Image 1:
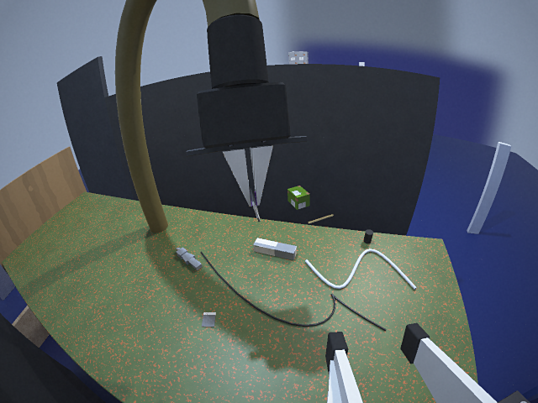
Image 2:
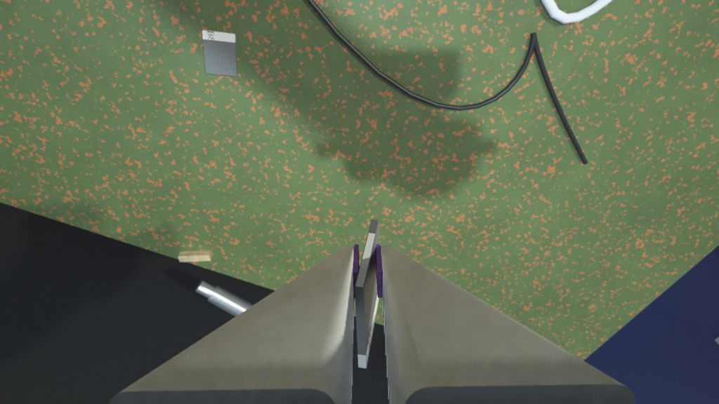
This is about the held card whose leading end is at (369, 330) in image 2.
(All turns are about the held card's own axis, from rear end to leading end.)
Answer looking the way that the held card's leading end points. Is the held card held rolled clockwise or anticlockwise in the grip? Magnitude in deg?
10.3° clockwise
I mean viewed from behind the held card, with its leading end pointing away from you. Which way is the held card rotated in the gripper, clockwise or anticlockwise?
clockwise
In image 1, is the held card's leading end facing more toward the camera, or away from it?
toward
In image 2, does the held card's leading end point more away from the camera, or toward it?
away
